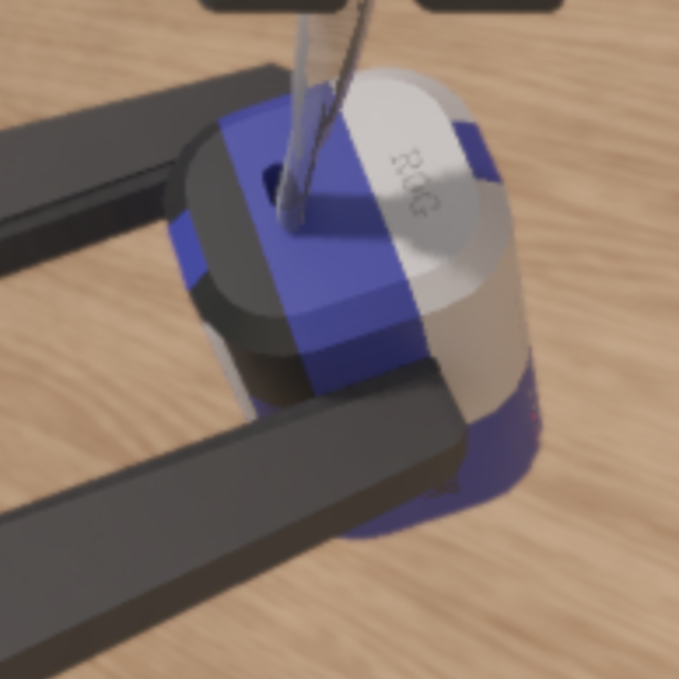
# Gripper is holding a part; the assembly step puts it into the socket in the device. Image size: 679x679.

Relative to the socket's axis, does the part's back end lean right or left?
right
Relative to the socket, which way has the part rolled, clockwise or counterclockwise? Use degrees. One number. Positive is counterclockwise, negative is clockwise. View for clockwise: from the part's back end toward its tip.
-18.8
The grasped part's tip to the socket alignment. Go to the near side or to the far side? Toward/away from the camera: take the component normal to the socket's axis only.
far side
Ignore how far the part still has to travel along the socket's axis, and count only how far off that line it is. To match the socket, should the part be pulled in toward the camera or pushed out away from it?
Pushed out
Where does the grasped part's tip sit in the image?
(289, 212)
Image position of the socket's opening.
(281, 186)
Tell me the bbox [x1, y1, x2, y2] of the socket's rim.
[261, 162, 300, 210]
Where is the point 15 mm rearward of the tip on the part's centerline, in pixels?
(311, 110)
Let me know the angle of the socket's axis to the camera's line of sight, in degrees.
27.7
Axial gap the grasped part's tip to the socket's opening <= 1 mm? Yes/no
yes
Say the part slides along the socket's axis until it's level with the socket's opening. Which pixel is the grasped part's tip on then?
(289, 214)
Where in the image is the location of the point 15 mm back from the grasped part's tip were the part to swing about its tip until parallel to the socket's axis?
(259, 126)
